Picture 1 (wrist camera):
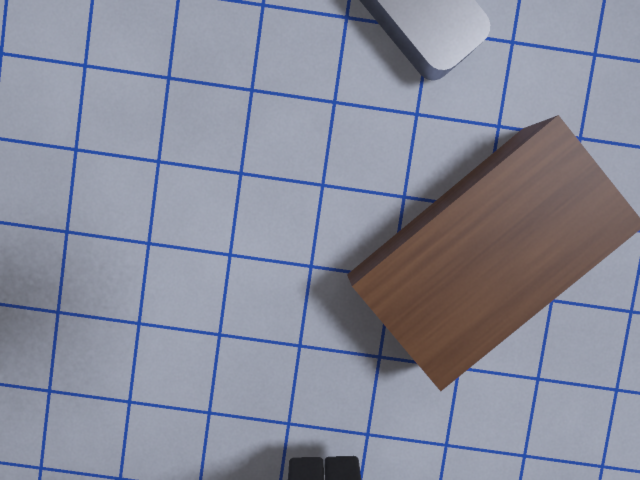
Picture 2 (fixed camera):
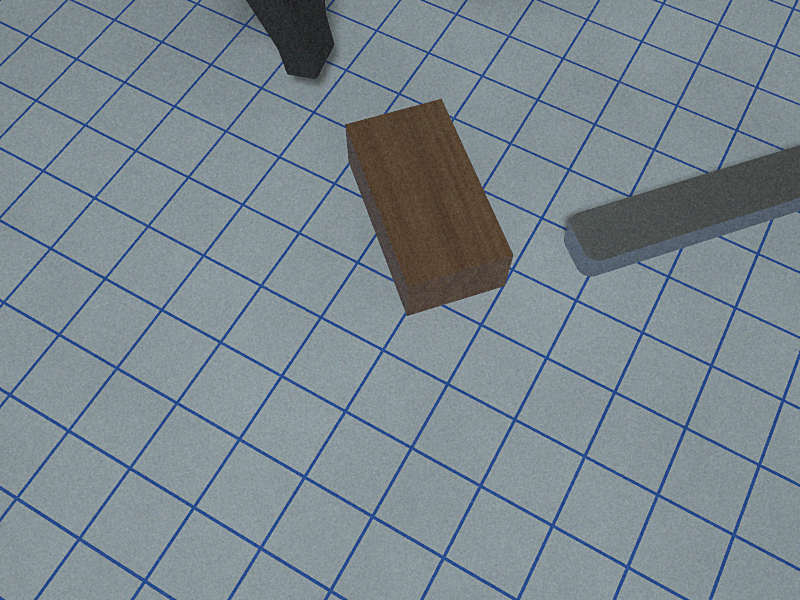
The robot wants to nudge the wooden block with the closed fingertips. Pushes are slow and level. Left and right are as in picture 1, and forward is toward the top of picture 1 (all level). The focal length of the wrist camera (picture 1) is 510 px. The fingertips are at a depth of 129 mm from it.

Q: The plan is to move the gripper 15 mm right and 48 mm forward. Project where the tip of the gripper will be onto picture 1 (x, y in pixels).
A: (385, 289)

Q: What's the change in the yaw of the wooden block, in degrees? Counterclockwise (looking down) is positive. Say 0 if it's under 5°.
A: -14
